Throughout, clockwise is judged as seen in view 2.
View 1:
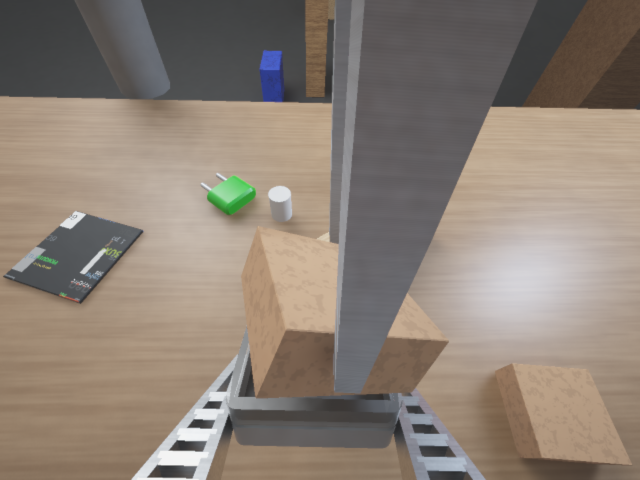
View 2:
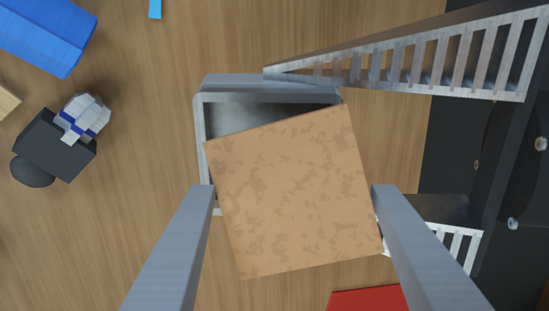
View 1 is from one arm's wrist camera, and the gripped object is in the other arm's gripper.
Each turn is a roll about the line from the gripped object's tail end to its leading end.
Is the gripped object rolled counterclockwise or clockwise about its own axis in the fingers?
counterclockwise
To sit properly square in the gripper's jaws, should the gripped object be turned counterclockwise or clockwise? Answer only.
clockwise
